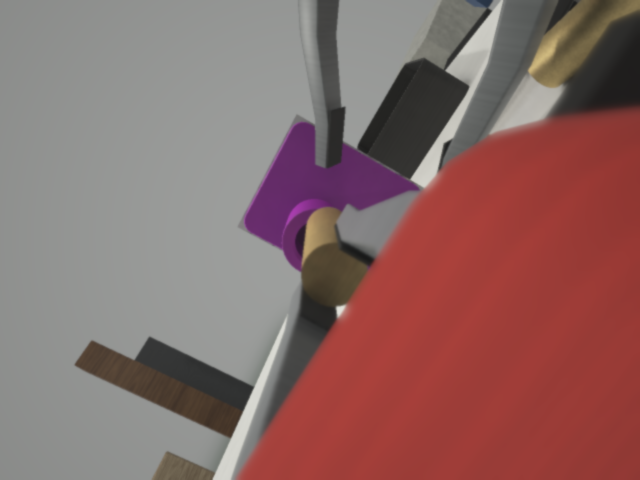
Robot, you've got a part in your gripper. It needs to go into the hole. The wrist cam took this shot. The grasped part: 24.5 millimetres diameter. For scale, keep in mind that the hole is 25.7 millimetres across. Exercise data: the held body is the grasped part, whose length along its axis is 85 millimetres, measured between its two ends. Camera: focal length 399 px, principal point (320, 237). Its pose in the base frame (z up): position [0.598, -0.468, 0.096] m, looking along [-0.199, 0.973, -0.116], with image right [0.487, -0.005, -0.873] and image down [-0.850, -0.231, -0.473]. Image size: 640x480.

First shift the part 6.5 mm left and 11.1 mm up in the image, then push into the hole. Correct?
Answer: Not yet. That move goes the wrong way. Tilt the part's rear end 2° up in the image, pivoting on its tip. Shift the part 6.5 mm left and 11.1 mm down in the image. Then push it straight in.
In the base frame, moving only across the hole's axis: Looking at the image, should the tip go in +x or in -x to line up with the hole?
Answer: -x
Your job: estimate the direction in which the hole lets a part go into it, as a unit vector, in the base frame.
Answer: [-0.05, 1.00, 0.00]
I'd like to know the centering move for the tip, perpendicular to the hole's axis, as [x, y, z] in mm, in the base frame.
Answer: [-12.8, -0.7, 0.3]
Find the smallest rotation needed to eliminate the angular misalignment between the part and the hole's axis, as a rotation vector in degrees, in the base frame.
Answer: [0, 0, 2]
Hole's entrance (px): (316, 242)
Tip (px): (328, 228)
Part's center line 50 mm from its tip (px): (331, 250)
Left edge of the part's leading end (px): (306, 228)
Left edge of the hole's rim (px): (294, 242)
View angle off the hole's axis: 12°
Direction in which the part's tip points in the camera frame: [-0.01, -0.22, 0.97]
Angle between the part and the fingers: 0°
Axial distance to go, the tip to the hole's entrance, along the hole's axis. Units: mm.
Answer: Hard to tell from nearly end-on: about 1 to 27 mm. A look from the side would settle it.
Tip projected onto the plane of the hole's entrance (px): (326, 224)
